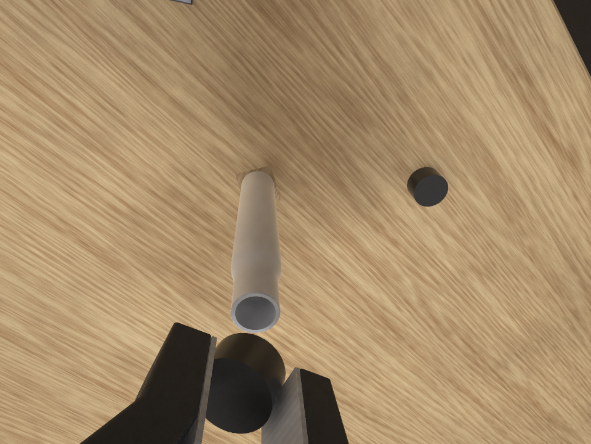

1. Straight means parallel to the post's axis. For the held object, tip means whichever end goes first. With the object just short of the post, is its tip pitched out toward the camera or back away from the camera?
Back away from the camera

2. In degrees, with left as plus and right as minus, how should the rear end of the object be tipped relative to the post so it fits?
-19°

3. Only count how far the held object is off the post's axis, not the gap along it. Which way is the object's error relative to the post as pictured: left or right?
Left

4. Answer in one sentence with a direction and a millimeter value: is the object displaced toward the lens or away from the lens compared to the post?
It is displaced 0.8 mm away from the lens.

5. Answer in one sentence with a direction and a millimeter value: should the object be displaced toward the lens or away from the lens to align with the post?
It should be displaced 0.8 mm toward the lens.

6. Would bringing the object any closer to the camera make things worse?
No
